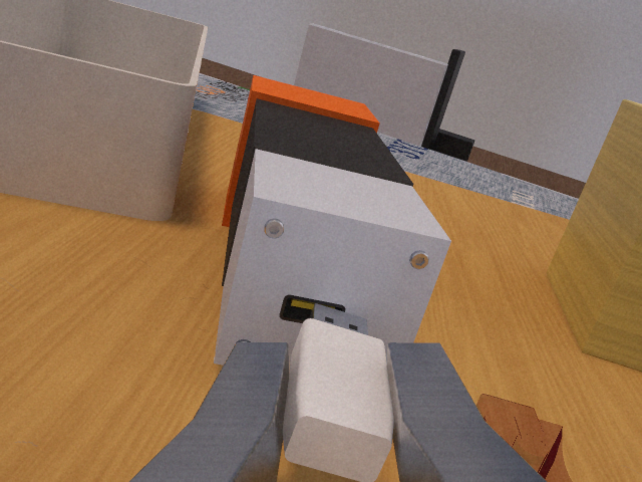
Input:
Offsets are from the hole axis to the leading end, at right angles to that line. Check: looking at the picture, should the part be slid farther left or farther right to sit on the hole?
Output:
Farther left
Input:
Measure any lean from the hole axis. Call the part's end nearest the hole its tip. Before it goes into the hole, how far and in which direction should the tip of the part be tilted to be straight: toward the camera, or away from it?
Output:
2.0° toward the camera
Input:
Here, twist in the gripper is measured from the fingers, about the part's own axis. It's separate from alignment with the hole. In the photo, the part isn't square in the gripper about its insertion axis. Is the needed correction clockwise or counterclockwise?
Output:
Counterclockwise
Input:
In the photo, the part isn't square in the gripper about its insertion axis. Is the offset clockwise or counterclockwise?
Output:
Clockwise
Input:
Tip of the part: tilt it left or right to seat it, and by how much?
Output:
Left by 6.1°
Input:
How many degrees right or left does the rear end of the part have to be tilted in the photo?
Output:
6.1° right.
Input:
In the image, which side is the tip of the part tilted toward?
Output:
Right
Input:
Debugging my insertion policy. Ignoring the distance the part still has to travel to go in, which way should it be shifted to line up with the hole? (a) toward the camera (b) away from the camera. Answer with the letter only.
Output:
a
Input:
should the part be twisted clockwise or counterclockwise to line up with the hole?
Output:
counterclockwise
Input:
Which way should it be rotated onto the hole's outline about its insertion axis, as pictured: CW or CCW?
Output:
CCW
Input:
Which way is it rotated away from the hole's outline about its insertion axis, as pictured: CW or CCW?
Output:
CW
